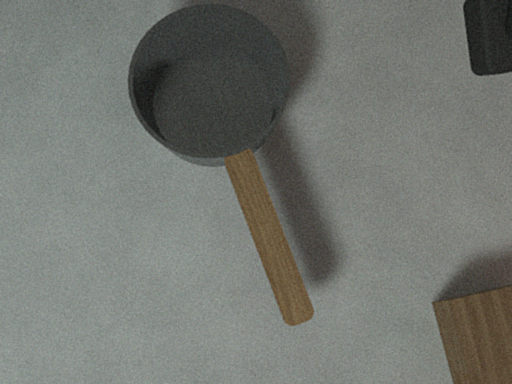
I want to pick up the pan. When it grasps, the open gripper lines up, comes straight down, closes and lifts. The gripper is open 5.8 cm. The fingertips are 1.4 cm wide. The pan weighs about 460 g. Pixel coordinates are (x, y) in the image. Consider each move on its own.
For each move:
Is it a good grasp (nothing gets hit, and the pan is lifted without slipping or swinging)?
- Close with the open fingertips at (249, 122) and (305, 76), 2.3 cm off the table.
No
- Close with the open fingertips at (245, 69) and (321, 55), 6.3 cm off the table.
No
